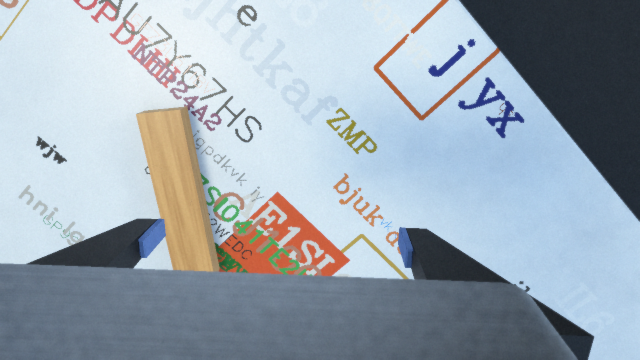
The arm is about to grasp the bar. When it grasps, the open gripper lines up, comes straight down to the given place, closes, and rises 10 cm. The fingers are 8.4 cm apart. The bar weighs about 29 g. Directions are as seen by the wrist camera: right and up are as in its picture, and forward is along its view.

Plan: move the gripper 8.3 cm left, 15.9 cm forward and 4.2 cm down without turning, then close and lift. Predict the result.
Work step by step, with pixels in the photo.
Open fingertips: (132, 260) and (245, 264)
Their height above the table: 0.7 cm
Way in: clear.
The fingers overlap it by 0.7 cm from their tips.
Width at the pads: 2.8 cm
Once gripped, the pads press on it head-on.
Weight: about 29 g
Center of mass: (181, 197), 5.2 cm horizontally from the middle of where it's gripped
The pads can hold that.
Answer: It's held firmly, and lifts cleanly.
